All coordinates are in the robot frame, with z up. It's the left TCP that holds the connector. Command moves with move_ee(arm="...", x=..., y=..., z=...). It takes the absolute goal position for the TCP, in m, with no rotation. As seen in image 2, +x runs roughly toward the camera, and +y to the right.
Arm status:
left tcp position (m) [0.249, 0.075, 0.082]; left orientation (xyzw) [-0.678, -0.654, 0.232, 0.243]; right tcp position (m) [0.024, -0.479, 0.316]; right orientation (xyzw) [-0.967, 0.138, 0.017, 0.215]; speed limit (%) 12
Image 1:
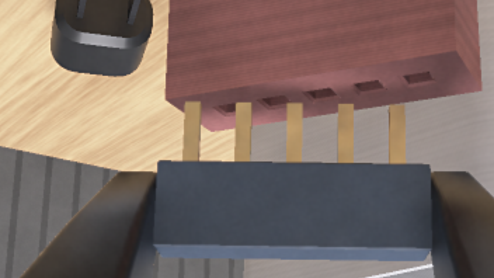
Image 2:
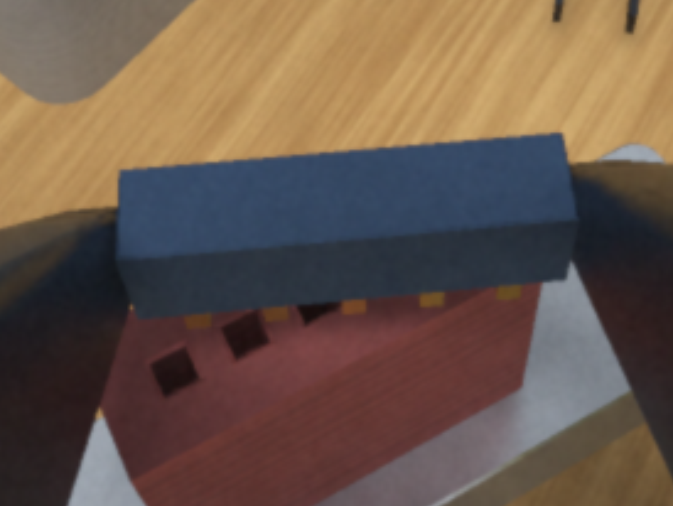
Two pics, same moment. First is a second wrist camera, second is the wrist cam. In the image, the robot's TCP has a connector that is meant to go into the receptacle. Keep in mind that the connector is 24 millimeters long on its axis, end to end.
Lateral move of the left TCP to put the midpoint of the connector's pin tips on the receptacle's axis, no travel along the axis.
move_ee(arm="left", x=0.247, y=0.071, z=0.082)
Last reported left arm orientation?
[-0.678, -0.654, 0.232, 0.243]
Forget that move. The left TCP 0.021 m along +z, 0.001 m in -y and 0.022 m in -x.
move_ee(arm="left", x=0.227, y=0.074, z=0.103)
